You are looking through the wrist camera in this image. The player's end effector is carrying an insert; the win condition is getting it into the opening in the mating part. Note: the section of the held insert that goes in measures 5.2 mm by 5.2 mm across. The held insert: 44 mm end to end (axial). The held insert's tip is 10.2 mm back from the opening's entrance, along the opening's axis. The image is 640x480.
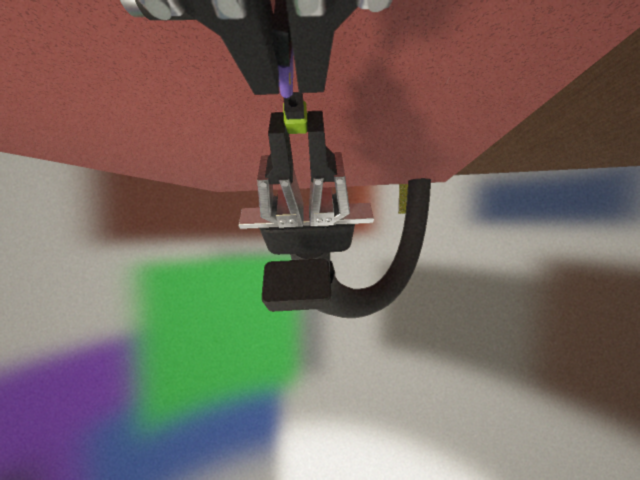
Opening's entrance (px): [293, 101]
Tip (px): [287, 90]
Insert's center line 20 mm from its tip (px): [285, 64]
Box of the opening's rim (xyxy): [288, 96, 298, 107]
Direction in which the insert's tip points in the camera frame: [-0.11, -0.14, 0.98]
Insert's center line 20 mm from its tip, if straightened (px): [280, 58]
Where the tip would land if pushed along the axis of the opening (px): [290, 103]
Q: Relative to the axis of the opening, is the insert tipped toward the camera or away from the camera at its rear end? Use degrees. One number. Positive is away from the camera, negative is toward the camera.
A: -8
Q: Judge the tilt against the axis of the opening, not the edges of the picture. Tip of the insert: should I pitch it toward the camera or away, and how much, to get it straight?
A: Toward, 8°
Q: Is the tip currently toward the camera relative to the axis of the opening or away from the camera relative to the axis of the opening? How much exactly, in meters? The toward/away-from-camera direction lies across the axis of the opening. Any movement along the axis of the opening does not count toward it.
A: 0.0004 m toward
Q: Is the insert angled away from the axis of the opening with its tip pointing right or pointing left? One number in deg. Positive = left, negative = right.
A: 4
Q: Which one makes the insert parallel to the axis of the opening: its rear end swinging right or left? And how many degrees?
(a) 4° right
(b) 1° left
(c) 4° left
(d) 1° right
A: c
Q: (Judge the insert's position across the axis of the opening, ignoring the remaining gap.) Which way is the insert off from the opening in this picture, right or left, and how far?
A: Left, 1.8 mm
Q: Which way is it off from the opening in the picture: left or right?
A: Left
